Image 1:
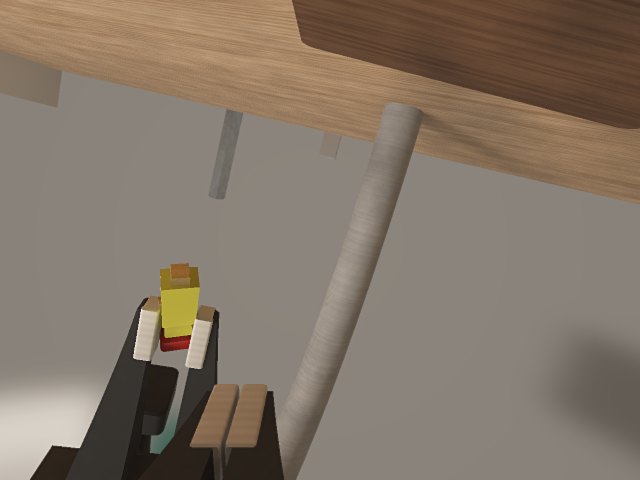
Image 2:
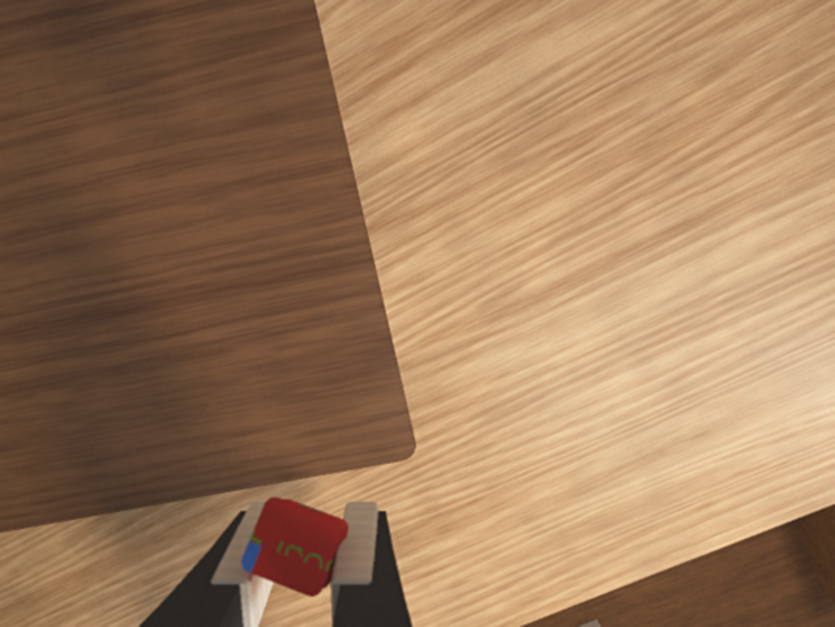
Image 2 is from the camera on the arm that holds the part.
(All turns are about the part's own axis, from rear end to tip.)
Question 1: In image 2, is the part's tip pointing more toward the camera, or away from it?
away
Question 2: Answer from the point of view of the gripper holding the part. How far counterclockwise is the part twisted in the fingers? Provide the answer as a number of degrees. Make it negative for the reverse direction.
-18.6
